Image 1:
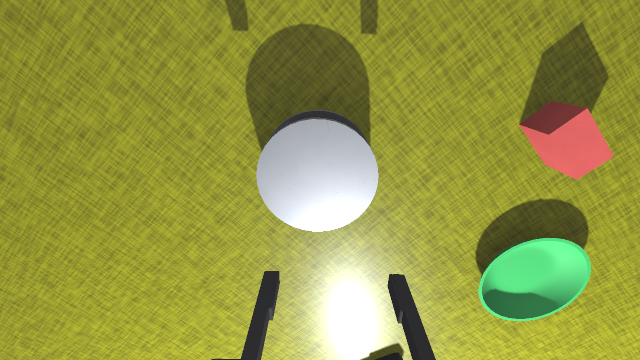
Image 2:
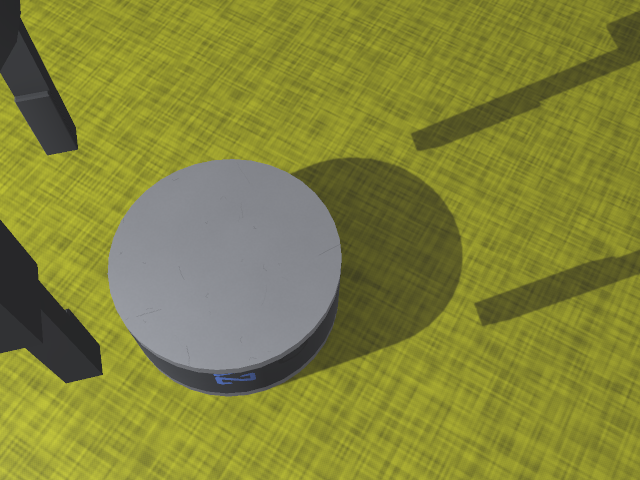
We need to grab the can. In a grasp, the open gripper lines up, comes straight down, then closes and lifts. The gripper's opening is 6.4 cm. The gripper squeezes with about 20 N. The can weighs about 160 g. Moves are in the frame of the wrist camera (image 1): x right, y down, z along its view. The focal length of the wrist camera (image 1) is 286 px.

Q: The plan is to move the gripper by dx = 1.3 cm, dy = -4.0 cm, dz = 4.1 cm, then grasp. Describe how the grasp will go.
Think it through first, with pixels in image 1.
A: Open fingertips: (305, 202) and (392, 205)
Their height above the table: 3.2 cm
Way in: a finger hits the can at (303, 209).
Answer: A finger hits the can on the way in.
